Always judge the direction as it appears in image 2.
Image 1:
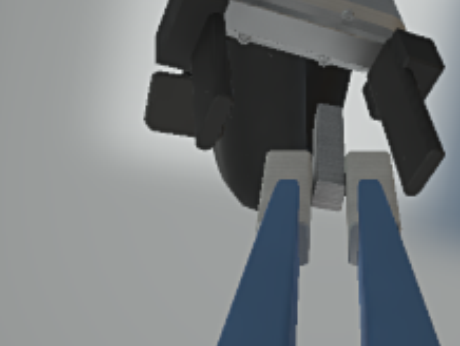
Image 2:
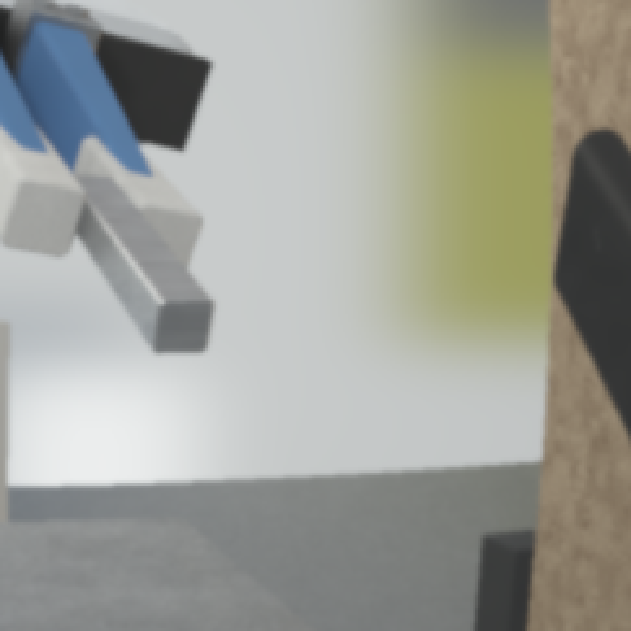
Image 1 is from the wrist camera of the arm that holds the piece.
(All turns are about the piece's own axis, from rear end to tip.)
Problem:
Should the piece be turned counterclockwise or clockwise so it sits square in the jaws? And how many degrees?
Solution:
11° clockwise

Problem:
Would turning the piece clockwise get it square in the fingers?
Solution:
Yes
